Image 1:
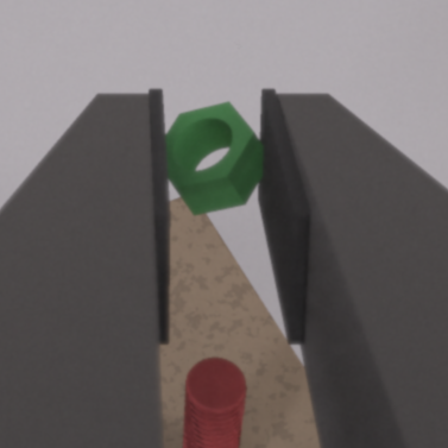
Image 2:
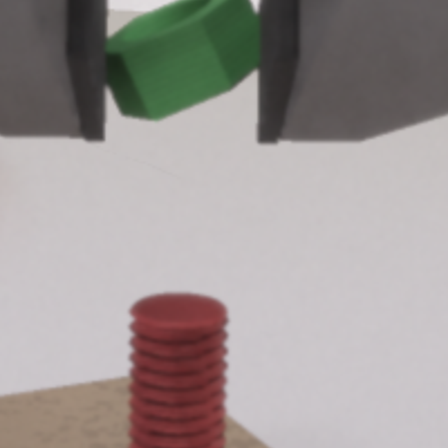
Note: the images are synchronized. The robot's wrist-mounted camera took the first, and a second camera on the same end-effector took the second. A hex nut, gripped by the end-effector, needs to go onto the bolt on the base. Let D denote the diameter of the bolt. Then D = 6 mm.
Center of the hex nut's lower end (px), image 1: (221, 173)
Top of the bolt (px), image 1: (216, 382)
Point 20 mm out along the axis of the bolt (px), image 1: (227, 259)
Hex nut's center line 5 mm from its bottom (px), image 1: (202, 144)
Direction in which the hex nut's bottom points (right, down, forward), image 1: [0.43, 0.67, 0.61]
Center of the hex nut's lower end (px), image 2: (199, 87)
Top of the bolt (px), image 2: (179, 307)
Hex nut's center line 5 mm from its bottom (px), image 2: (167, 19)
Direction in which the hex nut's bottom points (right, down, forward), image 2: [0.41, 0.88, 0.23]
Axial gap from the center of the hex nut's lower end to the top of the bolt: 8.7 mm
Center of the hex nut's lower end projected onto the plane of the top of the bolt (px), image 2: (196, 215)
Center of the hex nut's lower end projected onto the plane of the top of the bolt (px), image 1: (218, 225)

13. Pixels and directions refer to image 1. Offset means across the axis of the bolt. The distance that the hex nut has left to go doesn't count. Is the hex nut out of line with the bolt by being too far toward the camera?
No

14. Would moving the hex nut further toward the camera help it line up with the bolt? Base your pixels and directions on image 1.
Yes

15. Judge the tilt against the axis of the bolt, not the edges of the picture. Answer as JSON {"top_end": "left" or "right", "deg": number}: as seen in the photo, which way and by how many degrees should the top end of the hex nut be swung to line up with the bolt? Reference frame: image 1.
{"top_end": "right", "deg": 25.1}

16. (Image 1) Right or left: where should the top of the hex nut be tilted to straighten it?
right
